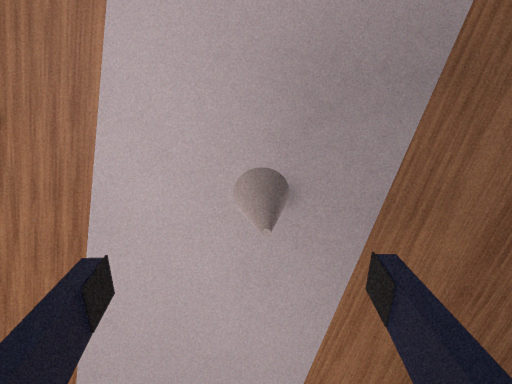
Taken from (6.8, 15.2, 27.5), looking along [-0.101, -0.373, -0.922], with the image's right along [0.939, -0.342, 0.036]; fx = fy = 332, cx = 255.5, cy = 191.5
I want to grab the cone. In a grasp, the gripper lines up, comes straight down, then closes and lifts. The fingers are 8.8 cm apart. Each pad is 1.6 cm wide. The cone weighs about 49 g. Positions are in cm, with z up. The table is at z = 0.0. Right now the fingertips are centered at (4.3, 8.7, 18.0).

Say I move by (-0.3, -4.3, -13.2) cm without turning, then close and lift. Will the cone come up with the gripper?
Yes

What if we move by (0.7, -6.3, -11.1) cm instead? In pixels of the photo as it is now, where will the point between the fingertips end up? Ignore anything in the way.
(282, 244)

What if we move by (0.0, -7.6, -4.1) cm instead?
(292, 334)

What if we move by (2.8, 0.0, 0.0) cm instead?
(320, 247)
